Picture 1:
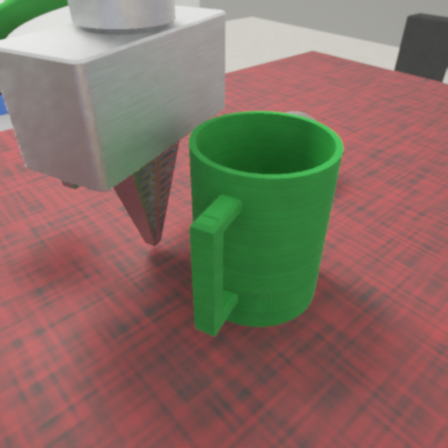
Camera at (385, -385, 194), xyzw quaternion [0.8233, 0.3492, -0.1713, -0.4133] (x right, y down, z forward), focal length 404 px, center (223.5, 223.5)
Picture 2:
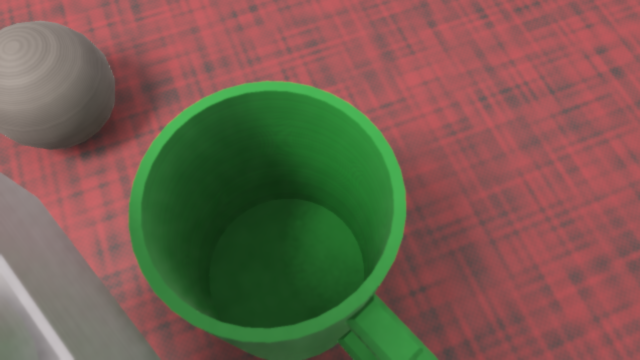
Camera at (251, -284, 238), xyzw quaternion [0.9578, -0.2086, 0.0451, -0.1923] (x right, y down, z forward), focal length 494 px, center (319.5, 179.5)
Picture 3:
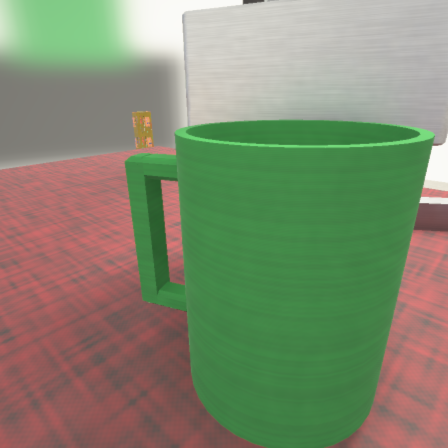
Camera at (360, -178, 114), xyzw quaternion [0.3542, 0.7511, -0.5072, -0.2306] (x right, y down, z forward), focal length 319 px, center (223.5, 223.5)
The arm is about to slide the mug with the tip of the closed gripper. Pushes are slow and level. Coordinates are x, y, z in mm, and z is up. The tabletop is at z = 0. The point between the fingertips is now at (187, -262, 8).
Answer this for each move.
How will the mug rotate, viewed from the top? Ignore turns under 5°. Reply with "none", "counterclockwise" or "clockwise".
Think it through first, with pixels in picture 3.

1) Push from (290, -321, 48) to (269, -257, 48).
Center of mass: (269, 274)
Path: (97, 236) to (220, 258)
Looking along the push, its line passes 1 mm right of the center of mass.
That leaves almost no lever to turn it.
Answer: none
